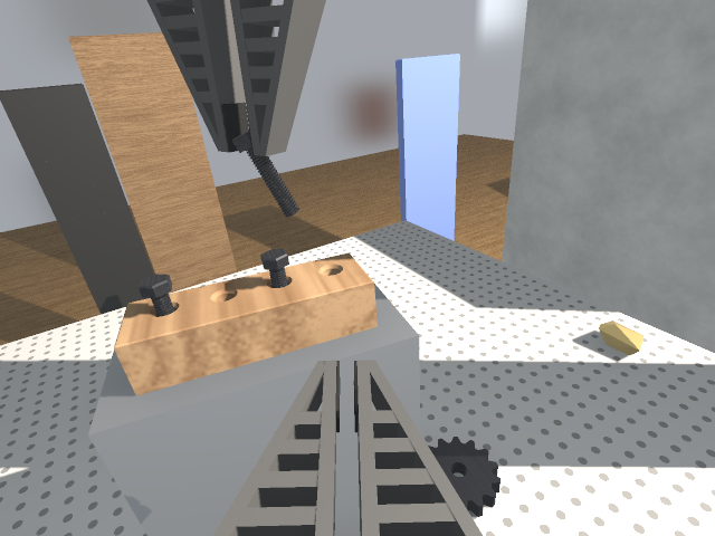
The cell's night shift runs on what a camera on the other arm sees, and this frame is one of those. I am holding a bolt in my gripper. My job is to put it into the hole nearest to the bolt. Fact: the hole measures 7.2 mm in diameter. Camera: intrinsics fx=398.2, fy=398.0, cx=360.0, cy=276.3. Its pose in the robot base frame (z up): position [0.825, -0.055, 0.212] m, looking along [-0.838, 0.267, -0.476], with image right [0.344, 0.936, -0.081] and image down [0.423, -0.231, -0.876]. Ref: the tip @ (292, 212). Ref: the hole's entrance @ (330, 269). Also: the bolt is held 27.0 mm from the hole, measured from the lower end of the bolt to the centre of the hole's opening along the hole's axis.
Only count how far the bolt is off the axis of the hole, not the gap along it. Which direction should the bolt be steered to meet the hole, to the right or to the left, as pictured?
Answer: It should be steered to the right.
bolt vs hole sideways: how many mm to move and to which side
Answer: 10.9 mm, right
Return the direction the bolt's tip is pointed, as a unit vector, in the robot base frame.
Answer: [0.10, 0.35, -0.93]
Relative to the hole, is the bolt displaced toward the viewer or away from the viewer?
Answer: Toward the viewer
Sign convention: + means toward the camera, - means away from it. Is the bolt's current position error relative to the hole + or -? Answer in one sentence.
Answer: The error is +.
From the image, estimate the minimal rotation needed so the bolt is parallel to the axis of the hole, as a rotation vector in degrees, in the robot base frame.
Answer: [-20, 6, 0]
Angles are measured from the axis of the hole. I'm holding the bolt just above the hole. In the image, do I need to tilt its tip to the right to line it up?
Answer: No
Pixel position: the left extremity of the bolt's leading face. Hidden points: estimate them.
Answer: (285, 216)
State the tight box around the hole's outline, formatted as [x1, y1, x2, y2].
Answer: [321, 265, 339, 274]
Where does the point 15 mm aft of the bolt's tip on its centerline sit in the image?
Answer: (269, 174)
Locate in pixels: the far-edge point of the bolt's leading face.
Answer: (292, 210)
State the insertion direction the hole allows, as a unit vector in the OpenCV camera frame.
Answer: [0.08, 0.88, 0.48]
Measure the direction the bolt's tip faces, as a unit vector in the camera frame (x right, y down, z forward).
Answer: [0.43, 0.78, 0.45]
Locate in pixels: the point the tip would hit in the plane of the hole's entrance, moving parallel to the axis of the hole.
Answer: (304, 280)
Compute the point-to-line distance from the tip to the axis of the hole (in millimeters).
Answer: 12.1 mm
